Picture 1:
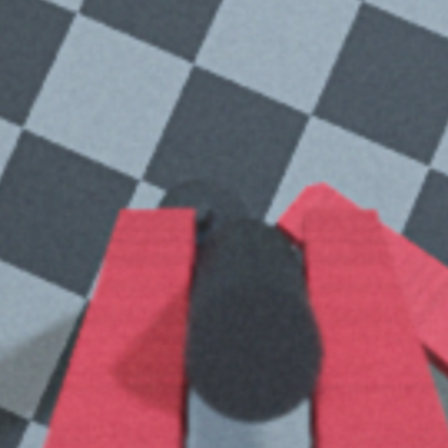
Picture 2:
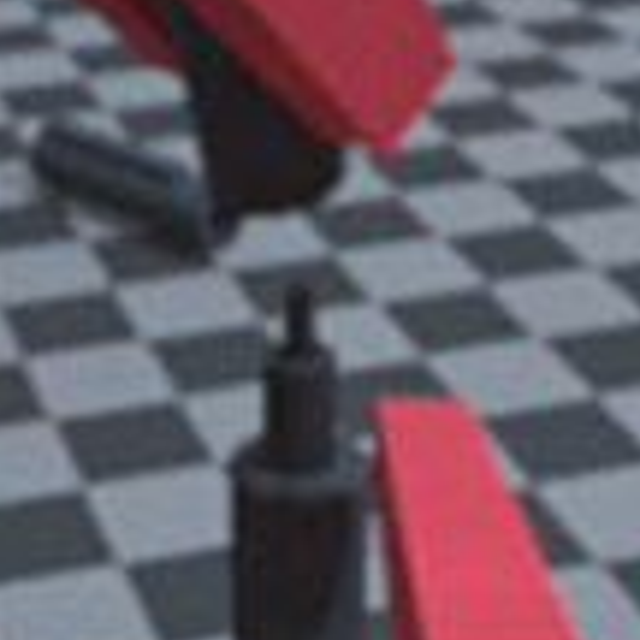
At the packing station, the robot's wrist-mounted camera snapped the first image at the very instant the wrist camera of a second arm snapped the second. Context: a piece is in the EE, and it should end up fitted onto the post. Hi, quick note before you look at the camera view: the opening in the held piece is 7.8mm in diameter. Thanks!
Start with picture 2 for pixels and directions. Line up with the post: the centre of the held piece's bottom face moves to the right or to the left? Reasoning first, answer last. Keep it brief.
Leading end at [276, 181], post at [299, 282]
Gap along the axis ≈ 12.4 mm
Pushed straight on, it lands at [277, 335]
Its miss has a component of 22.7 px to the left
Scale that way ≈ 13.25 px/mm
Offset = 22.7 / 13.25 = 1.7 mm
So: right
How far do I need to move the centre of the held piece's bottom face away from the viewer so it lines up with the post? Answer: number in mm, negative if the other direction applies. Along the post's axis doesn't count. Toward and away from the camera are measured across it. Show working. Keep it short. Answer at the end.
Leading end at [276, 181], post at [299, 282]
Gap along the axis ≈ 12.4 mm
Pushed straight on, it lands at [277, 335]
Its miss has a component of 53.4 px toward the viewer
Scale that way ≈ 6.05 px/mm
Offset = 53.4 / 6.05 = 8.8 mm
So: 8.8
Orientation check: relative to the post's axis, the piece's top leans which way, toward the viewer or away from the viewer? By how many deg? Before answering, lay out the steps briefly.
If it were straight, the piece would be seen about 66° from end-on
It's seen about 58° from end-on
Its top leans 66 - 58 = 8° toward the viewer, so its leading end points away from the viewer
So: toward, 8 degrees
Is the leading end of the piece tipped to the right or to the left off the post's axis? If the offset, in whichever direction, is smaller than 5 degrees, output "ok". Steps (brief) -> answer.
Leading end at [276, 181]
10 mm back along its center line: [253, 57]
If it were straight, that would be at [276, 46]
The difference has a component of 22.5 px to the left
At about 14.72 px/mm, that's 22.5 / 14.72 = 1.5 mm
Its top leans asin(1.5 / 10) = 9° that way, so its leading end points to the right
So: right
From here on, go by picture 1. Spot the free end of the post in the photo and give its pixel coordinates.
[197, 211]
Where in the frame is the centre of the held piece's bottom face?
[246, 269]
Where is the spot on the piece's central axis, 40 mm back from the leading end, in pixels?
[253, 345]
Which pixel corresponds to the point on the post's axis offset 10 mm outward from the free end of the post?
[195, 200]
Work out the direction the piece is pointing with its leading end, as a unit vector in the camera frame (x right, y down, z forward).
[-0.01, -0.07, 1.00]
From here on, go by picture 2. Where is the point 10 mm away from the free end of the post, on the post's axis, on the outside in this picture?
[300, 162]
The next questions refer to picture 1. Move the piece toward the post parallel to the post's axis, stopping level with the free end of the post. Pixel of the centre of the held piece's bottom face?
[246, 278]
